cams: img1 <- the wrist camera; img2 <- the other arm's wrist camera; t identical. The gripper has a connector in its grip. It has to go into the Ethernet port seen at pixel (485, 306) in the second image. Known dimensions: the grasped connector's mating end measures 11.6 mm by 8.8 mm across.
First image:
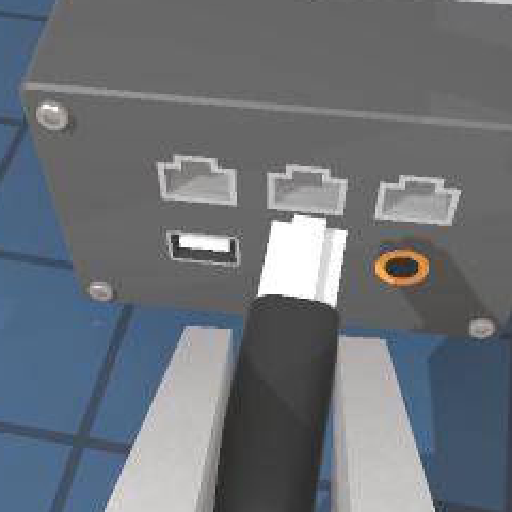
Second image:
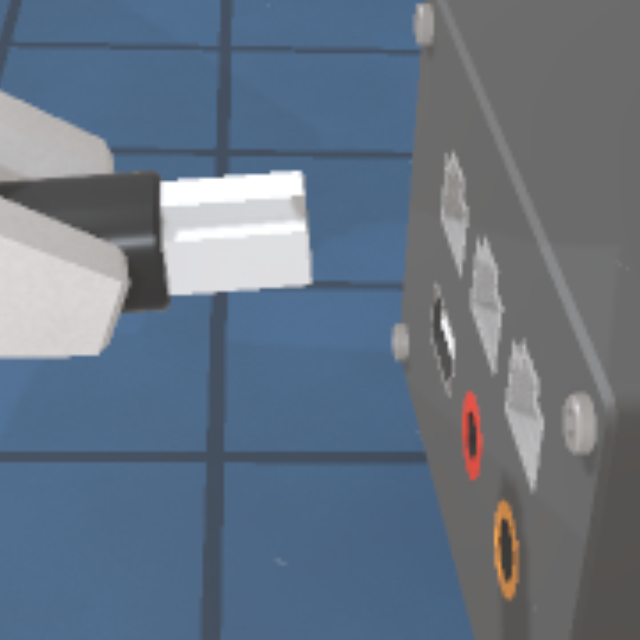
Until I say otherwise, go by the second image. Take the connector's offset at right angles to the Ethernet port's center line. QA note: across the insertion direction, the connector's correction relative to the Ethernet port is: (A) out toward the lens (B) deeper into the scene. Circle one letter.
B

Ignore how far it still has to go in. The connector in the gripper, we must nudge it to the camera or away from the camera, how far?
Away from the camera, 7.9 mm.

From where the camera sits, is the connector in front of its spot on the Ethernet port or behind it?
in front

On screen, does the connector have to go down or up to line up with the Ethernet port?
Down

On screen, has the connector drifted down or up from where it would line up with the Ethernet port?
Up

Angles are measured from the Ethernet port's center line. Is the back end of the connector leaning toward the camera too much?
No

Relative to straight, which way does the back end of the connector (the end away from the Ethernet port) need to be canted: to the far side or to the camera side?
Camera side

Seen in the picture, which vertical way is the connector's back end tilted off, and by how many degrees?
Down, 3°

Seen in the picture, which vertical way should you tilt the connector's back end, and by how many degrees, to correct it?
Up, 3°
